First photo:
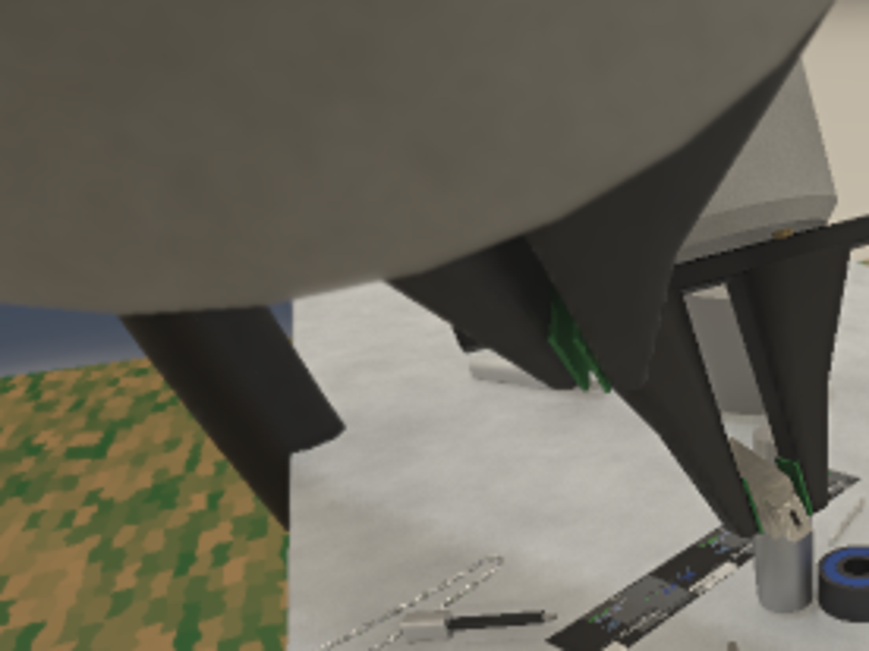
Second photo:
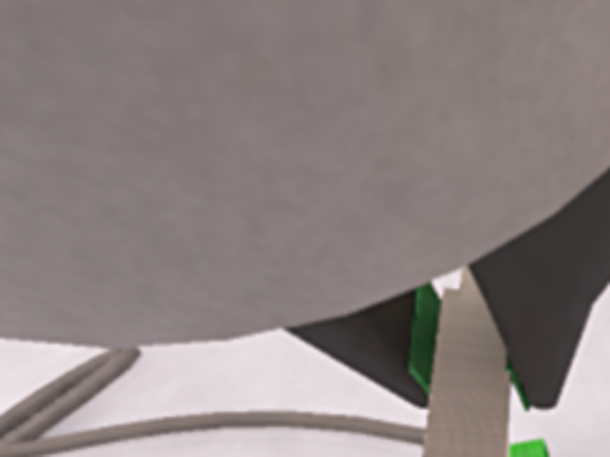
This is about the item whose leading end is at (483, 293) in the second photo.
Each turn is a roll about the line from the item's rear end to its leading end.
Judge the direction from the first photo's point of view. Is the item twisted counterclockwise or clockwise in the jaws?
Counterclockwise

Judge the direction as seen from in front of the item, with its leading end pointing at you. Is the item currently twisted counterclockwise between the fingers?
Yes

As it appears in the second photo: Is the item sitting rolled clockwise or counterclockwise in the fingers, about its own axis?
Clockwise

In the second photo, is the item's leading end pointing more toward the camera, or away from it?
Away

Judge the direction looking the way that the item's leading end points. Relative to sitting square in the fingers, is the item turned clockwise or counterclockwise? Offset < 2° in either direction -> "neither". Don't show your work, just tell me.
Clockwise
